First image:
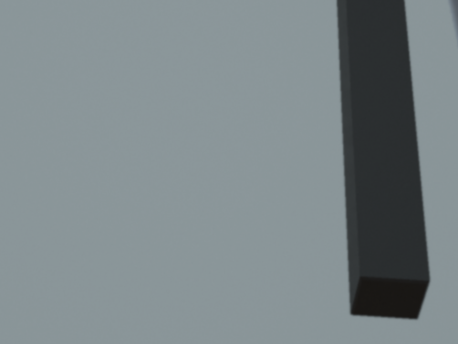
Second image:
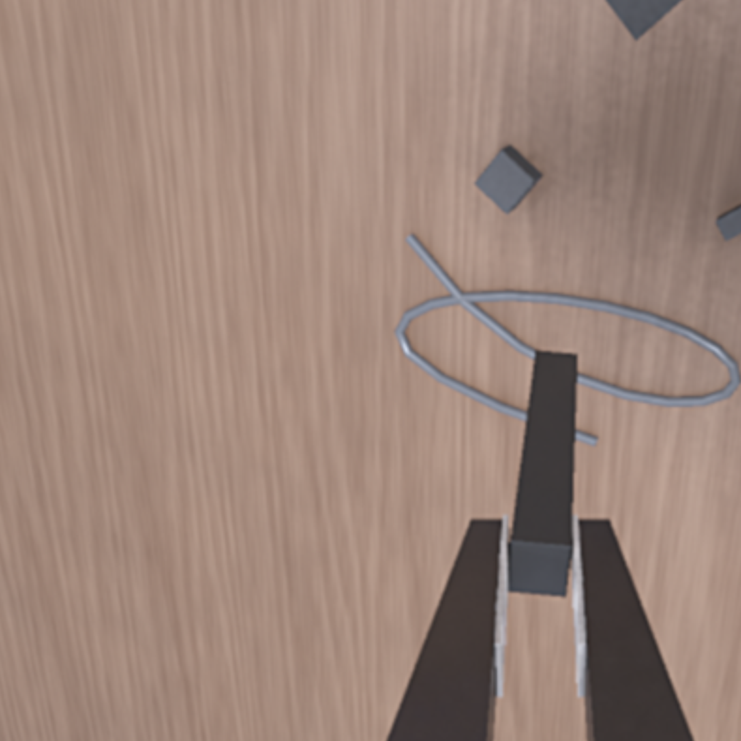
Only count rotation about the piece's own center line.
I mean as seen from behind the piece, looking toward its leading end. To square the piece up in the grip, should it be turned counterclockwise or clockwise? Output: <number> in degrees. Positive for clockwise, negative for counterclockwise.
-4.5
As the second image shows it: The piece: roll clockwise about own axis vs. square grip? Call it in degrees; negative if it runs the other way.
+4.5
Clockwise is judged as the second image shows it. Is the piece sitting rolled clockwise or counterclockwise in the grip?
clockwise
